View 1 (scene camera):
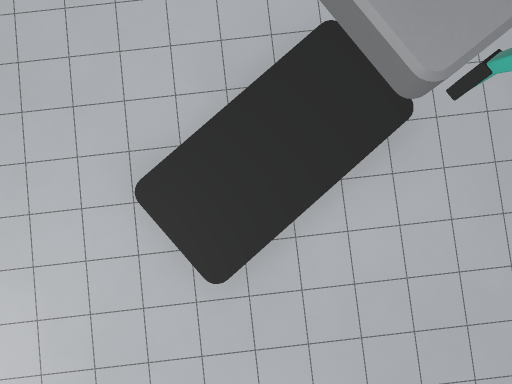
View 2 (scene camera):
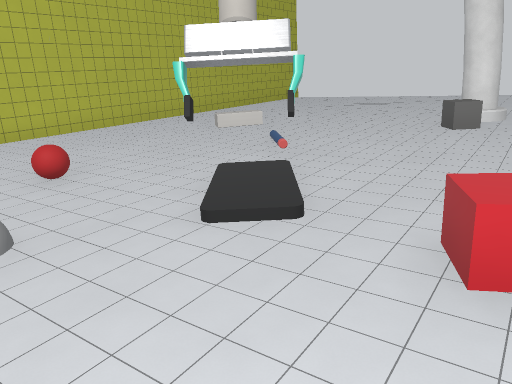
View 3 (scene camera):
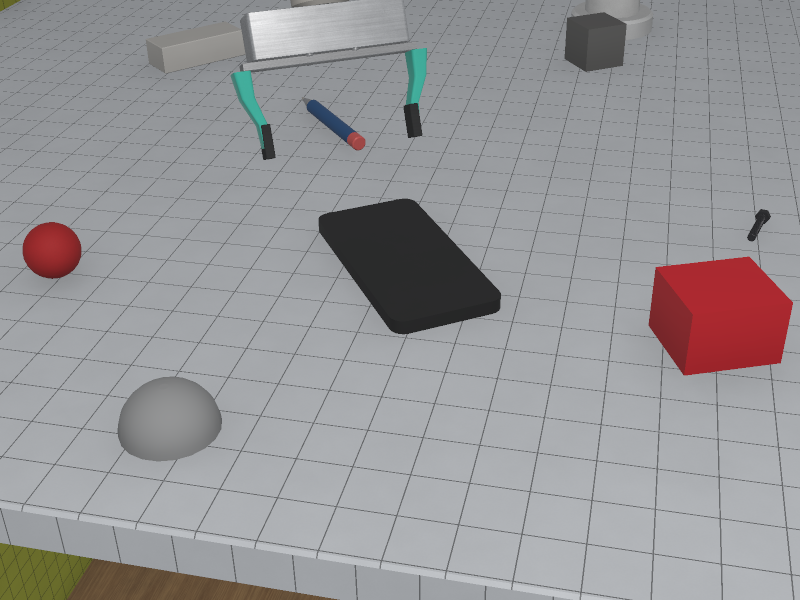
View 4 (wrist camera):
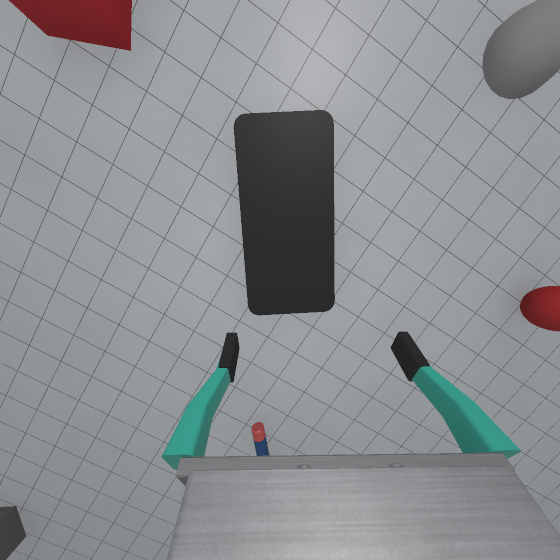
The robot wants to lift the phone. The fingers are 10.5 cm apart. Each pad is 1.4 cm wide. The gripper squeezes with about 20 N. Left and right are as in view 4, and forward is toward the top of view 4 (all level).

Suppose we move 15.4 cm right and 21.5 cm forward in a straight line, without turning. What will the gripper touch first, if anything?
Nothing
